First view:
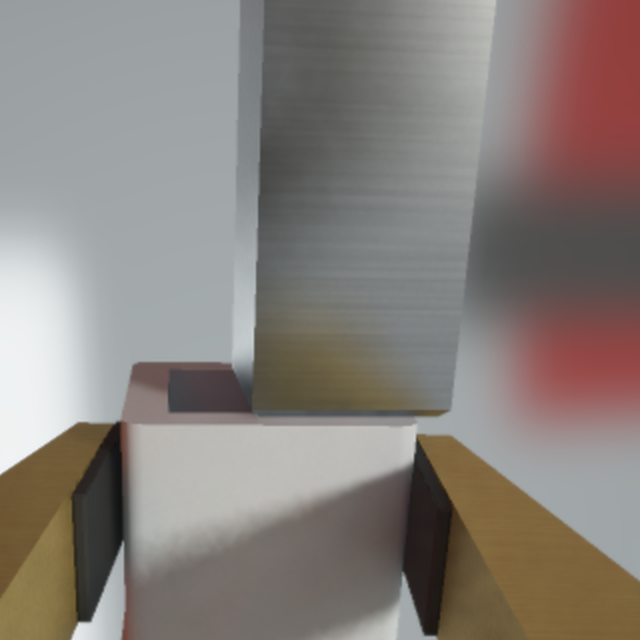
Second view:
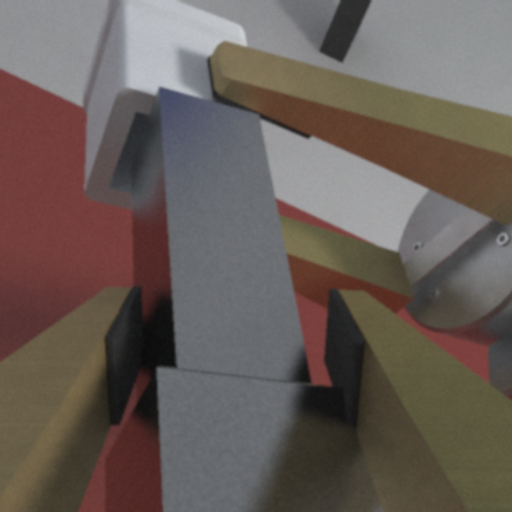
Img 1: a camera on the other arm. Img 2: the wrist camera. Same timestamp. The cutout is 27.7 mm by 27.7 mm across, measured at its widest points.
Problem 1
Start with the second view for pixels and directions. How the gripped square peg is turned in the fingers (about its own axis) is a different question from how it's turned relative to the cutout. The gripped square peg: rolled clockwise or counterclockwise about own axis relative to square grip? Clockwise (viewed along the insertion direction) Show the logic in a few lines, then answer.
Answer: Across its tip, its midline runs from [148, 128] to [234, 150]
Square in the fingers, that would run from [146, 143] to [238, 136]
So it's rolled about 22° clockwise
So: clockwise
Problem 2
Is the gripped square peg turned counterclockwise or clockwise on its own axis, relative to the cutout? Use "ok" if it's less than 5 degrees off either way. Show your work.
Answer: Across its tip, its midline runs from [148, 128] to [234, 150]
Matched to the cutout, that would run from [148, 127] to [233, 152]
So it's rolled about 2° counterclockwise
So: ok
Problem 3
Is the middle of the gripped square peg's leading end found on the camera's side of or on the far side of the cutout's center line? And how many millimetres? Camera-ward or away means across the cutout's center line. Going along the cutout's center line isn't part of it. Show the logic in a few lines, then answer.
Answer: The second view: tip at [192, 139], cutout at [168, 165]
The first view: tip at [332, 394], cutout at [260, 389]
Let g be the gap along the axis, d the offset away from the second view's camera, and s the offset to the right in the second view
s ≈ 7.3 mm
In the second view it looks -6.3 mm out along the axis: 0.66 g + 0.75 d - 0.02 s = -6.3
In the first view it looks -0.4 mm out along the axis: 0.97 g - 0.11 d - 0.2 s = -0.4
Solving: g = 0.1 mm, d = -8.3 mm
So: camera's side, 8.3 mm
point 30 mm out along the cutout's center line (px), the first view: [267, 179]
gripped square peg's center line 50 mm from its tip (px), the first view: [355, 17]
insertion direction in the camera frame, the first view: [-0.03, 0.94, 0.35]
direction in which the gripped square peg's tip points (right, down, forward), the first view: [-0.03, 0.94, 0.35]
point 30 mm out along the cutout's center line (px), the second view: [174, 244]
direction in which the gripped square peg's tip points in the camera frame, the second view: [-0.09, -0.84, 0.53]
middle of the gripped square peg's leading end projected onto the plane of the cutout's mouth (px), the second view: [192, 139]
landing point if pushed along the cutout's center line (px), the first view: [332, 395]
